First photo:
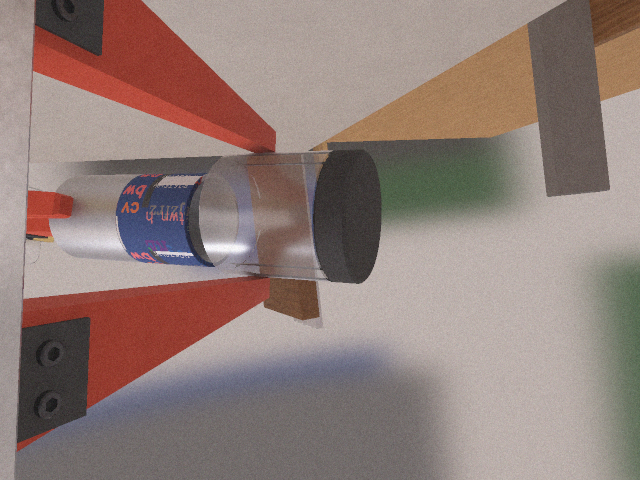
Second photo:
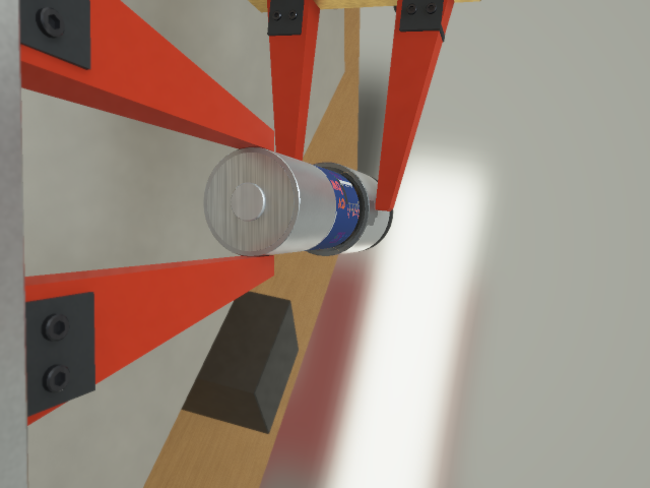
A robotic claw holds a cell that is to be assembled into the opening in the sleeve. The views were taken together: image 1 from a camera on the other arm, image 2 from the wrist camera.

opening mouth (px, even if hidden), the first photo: [234, 214]
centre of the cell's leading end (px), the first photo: [215, 220]
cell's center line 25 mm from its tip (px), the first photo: [157, 218]
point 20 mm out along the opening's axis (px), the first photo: [186, 213]
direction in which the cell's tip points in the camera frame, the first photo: [0.93, 0.04, -0.37]
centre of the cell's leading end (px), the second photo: [322, 209]
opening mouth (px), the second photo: [324, 209]
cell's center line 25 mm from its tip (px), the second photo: [297, 207]
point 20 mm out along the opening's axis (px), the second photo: [306, 207]
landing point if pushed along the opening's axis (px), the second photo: [328, 210]
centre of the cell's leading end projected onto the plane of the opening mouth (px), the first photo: [234, 220]
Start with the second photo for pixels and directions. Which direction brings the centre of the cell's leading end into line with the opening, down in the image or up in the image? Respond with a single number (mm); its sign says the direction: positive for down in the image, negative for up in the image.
-0.2
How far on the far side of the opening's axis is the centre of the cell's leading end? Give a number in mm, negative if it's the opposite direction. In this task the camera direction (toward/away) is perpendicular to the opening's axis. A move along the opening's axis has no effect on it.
-2.1
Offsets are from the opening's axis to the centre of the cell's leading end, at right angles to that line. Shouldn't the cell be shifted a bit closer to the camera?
No
